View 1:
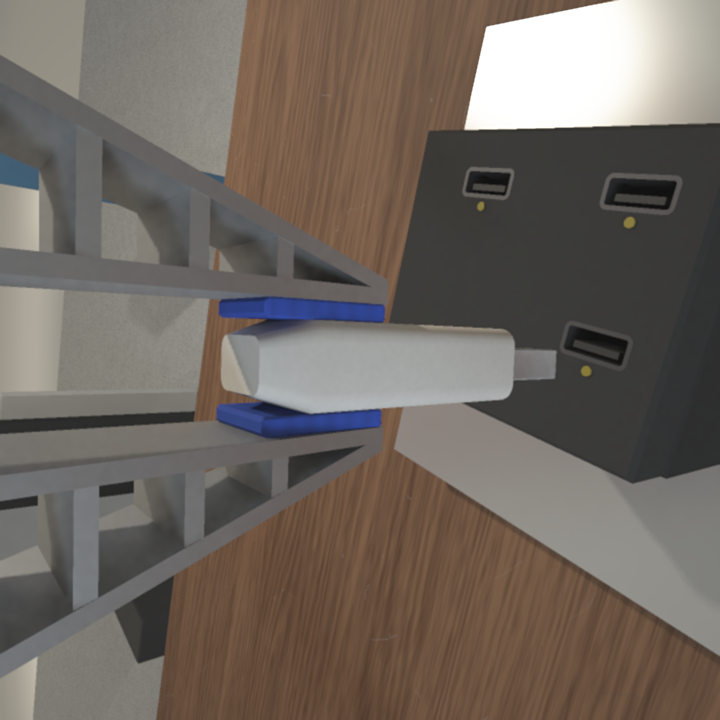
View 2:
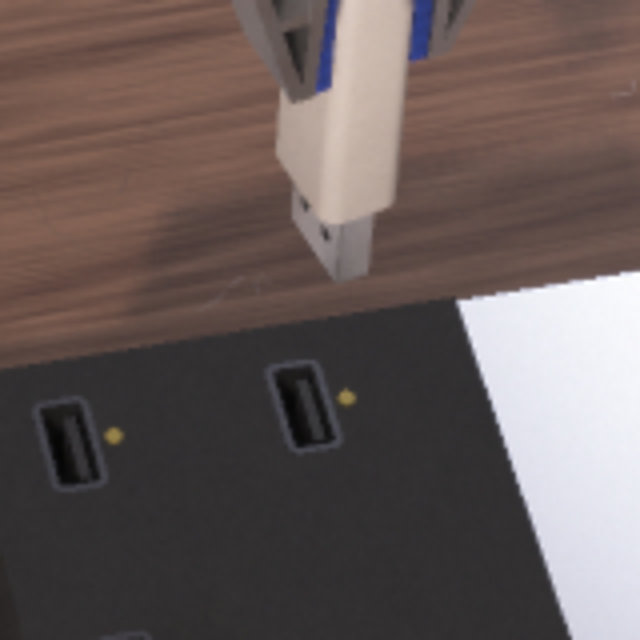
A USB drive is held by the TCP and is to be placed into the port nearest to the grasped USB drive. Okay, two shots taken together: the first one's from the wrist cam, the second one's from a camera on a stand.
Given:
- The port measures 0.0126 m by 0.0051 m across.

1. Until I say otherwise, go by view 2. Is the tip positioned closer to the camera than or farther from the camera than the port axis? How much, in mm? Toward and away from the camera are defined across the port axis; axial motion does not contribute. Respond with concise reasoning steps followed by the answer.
View 2: tip at [329, 245], port at [303, 406]
View 1: tip at [523, 362], port at [594, 344]
Let g be the gap along the axis, d the offset away from view 2's camera, and s the offset to the right in view 2
s ≈ 2.0 mm
In view 2 it looks 19.2 mm out along the axis: 0.64 g + 0.77 d = 19.2
In view 1 it looks 10.5 mm out along the axis: 0.48 g - 0.77 d + 0.42 s = 10.5
Solving: g = 25.8 mm, d = 3.5 mm
Final answer: Farther, 3.5 mm
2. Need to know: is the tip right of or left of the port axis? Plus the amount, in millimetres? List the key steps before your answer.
Tip at [329, 245], port at [303, 406]
Gap along the axis ≈ 25.7 mm
Pushed straight in, it lands at [321, 384]
Its miss has a component of 16.5 px right
Scale that way ≈ 8.21 px/mm
Offset = 16.5 / 8.21 = 2.0 mm
Final answer: Right, 2.0 mm
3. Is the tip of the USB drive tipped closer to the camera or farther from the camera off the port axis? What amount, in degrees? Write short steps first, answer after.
Tip at [329, 245]
30 mm back along its center line: [344, 70]
If it were straight, that would be at [339, 71]
The difference has a component of 0.8 px farther from the camera
At about 6.35 px/mm, that's 0.8 / 6.35 = 0.1 mm
Its tail end leans asin(0.1 / 30) = 0° that way
Final answer: 0 degrees
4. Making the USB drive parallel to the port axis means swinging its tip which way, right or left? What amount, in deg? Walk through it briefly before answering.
Tip at [329, 245]
30 mm back along its center line: [344, 70]
If it were straight, that would be at [339, 71]
The difference has a component of 4.2 px right
At about 8.74 px/mm, that's 4.2 / 8.74 = 0.5 mm
Its tail end leans asin(0.5 / 30) = 1° that way, so its tip points left
Final answer: Right, 1 degree
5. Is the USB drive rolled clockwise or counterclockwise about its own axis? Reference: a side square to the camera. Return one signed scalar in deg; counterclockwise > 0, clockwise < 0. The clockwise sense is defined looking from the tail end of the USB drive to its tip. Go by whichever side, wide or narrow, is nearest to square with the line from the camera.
31
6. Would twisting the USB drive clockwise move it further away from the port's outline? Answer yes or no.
No
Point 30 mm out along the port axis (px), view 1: [498, 339]
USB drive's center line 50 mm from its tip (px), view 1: [245, 364]
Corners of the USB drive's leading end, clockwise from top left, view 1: [494, 346], [557, 349], [555, 378], [493, 372]
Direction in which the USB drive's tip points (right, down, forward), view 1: [0.78, 0.00, 0.62]
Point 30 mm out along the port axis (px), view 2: [312, 242]
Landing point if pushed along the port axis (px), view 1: [603, 363]
